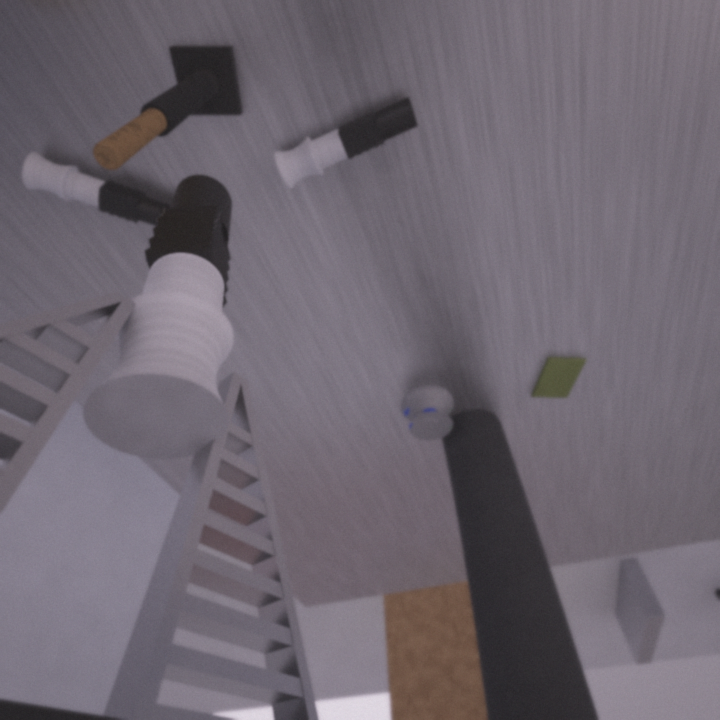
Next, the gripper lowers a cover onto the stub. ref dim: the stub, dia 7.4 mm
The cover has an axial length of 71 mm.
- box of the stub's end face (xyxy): [94, 145, 118, 168]
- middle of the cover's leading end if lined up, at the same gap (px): (77, 178)
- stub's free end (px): (106, 156)
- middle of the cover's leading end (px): (204, 201)

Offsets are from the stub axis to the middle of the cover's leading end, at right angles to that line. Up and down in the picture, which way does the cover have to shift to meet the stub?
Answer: Up

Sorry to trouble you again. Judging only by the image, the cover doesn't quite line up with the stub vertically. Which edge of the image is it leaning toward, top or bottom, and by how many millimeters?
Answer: Bottom, 5.9 mm
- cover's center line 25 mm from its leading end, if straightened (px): (175, 246)
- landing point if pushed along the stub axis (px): (218, 178)
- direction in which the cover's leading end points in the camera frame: [-0.16, -0.69, 0.71]

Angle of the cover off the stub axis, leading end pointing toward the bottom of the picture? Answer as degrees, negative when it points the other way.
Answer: -3

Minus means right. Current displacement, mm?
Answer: -29.4 mm

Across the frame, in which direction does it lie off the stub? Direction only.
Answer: right
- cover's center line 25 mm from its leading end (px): (193, 252)

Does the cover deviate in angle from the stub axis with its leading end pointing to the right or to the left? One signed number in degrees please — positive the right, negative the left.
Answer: -8

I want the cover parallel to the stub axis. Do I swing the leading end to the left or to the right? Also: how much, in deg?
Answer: 8 degrees right
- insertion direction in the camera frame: [-0.02, -0.65, 0.76]
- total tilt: 9 degrees
